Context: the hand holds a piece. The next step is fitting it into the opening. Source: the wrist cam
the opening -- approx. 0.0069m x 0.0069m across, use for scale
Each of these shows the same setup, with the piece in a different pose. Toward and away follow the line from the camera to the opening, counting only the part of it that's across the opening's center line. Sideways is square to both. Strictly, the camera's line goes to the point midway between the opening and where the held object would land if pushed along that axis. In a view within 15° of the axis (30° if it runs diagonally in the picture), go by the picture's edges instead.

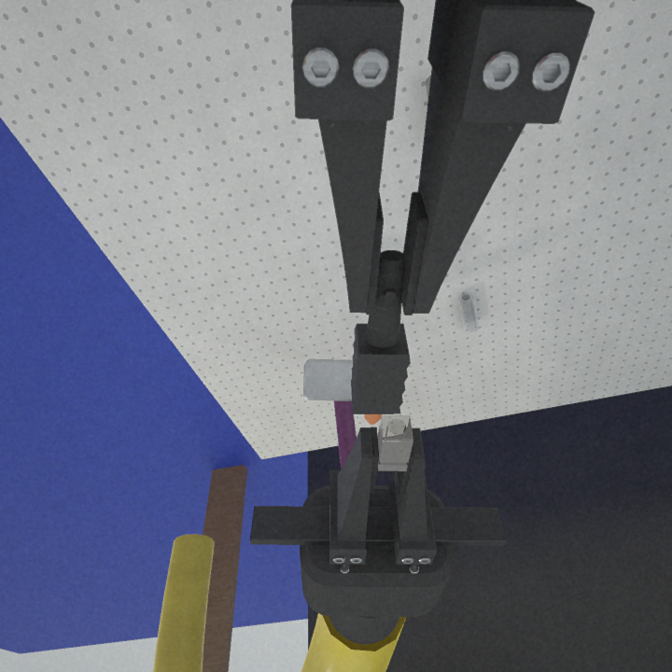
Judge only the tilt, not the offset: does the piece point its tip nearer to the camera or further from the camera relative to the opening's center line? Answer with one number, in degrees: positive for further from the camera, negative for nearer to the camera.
0

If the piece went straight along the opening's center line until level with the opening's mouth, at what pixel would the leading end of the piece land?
[371, 426]

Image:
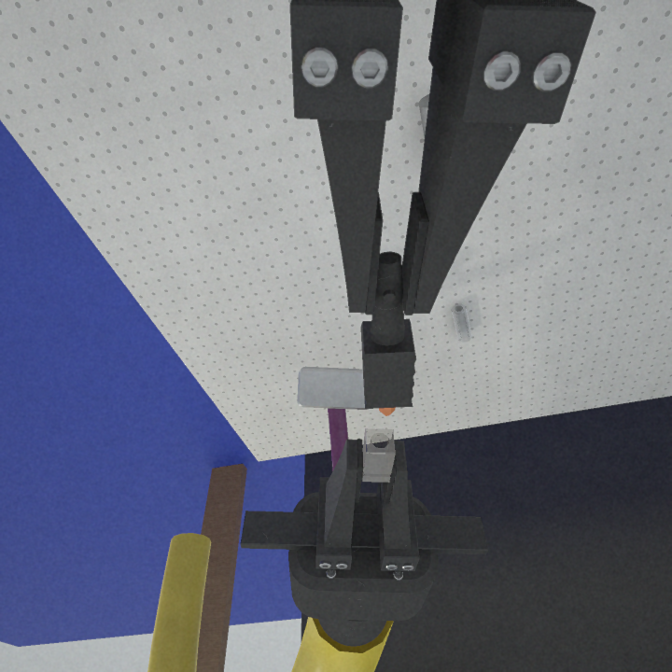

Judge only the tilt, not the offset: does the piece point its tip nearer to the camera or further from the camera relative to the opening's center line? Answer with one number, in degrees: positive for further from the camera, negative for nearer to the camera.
5

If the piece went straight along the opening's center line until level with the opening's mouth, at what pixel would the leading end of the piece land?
[383, 434]

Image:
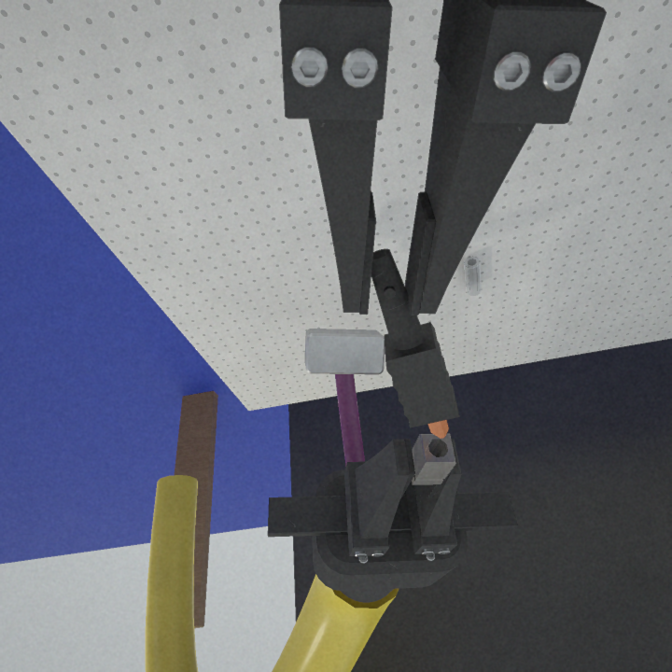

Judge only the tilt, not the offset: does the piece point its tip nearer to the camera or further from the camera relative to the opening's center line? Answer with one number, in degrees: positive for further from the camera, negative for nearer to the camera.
-1

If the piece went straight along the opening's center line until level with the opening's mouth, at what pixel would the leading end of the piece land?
[437, 443]

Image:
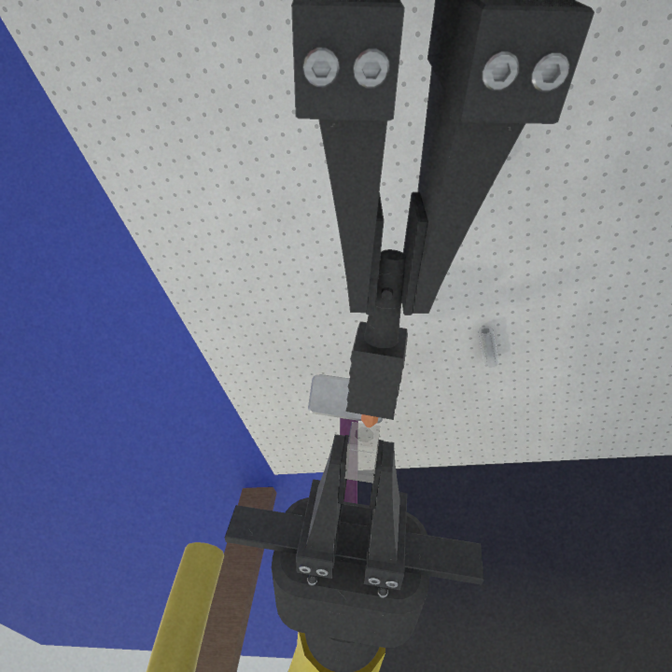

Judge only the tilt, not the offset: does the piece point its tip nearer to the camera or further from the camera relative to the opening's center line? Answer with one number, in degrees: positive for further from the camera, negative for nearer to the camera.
2

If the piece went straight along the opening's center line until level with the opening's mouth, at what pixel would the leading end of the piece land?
[367, 435]

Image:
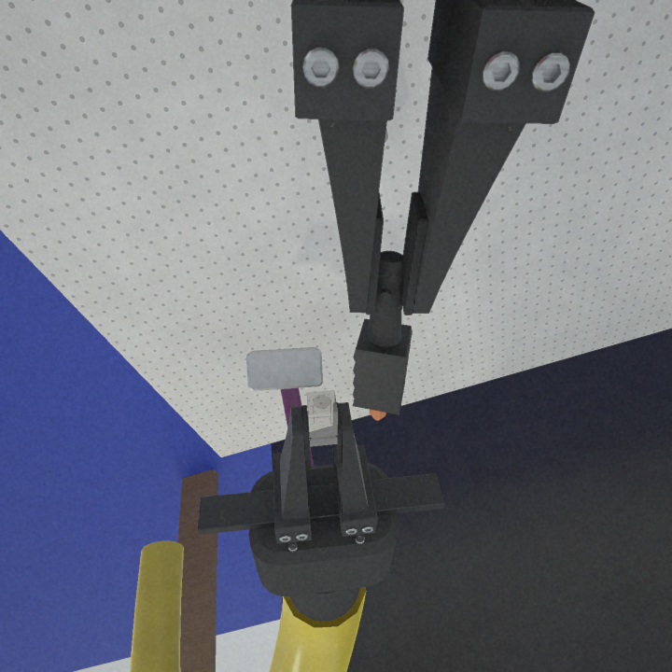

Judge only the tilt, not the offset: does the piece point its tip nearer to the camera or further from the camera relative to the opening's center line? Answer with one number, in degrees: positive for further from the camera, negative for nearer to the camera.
2

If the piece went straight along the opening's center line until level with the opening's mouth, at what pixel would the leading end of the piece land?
[376, 421]

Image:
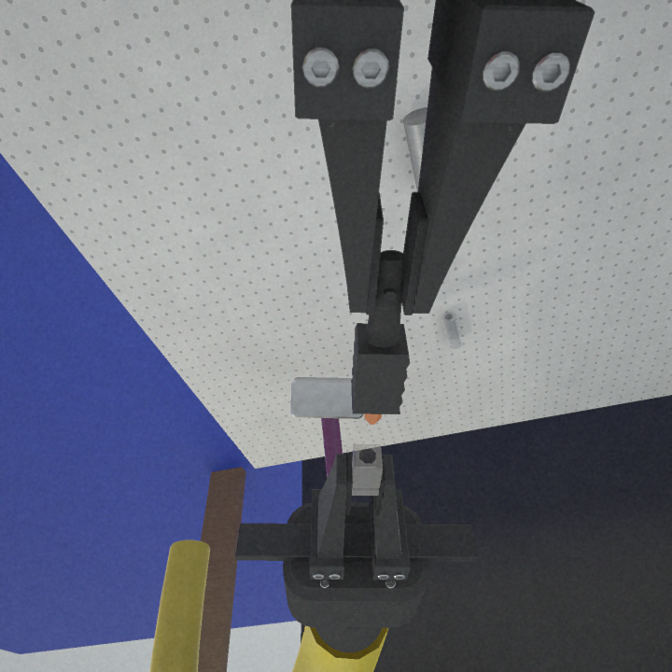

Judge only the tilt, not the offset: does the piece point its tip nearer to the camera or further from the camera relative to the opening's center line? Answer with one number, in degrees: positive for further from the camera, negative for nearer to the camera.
0

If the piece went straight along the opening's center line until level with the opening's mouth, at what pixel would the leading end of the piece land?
[367, 455]

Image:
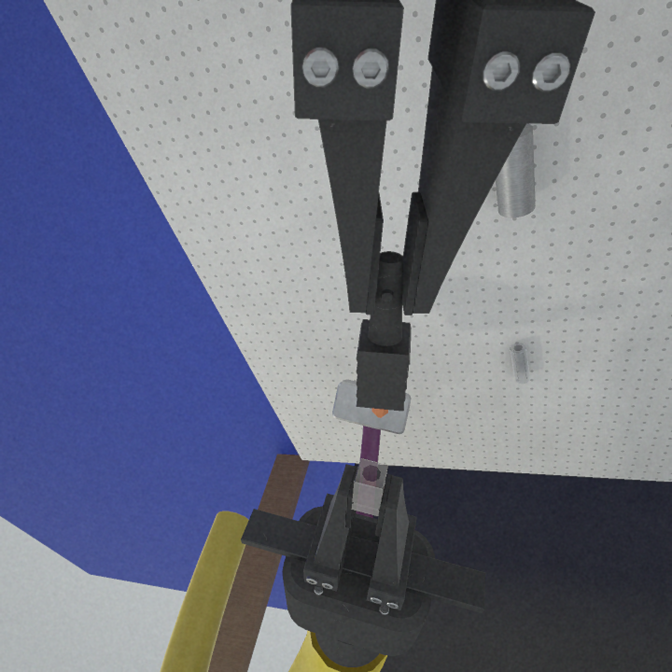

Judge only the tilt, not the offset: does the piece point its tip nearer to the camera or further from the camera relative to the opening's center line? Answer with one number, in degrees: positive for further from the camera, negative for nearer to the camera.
4

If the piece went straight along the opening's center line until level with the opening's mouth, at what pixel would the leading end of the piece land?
[375, 447]

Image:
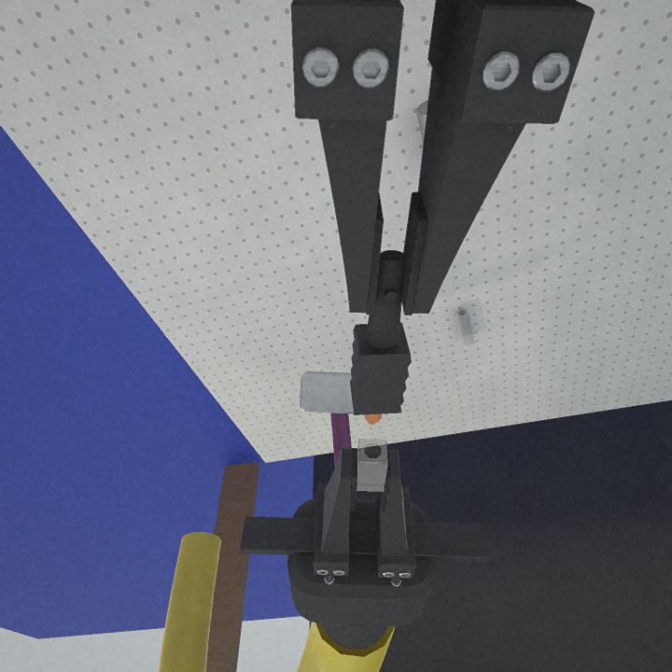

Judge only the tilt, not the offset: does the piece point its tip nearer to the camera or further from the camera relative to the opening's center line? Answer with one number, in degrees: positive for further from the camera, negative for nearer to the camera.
0

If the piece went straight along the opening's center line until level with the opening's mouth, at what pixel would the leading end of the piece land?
[369, 448]
